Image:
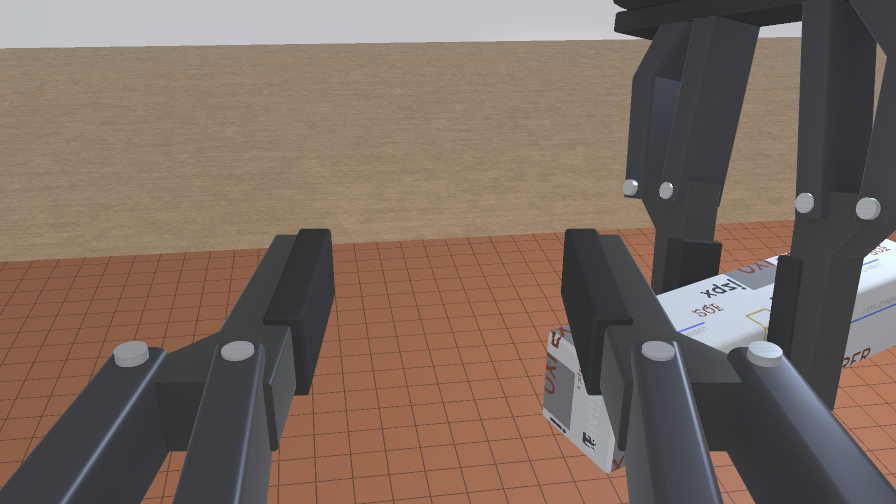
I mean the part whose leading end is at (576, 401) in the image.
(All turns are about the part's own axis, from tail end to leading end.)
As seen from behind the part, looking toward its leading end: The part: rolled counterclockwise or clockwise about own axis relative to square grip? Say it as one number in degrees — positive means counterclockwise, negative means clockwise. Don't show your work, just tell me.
17
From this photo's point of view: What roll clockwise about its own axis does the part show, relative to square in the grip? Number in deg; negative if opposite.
17
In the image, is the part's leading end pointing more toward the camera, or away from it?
toward
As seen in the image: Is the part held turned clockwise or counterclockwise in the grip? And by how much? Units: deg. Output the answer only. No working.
clockwise, 17°
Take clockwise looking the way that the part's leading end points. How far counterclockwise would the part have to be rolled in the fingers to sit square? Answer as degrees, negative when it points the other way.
-17
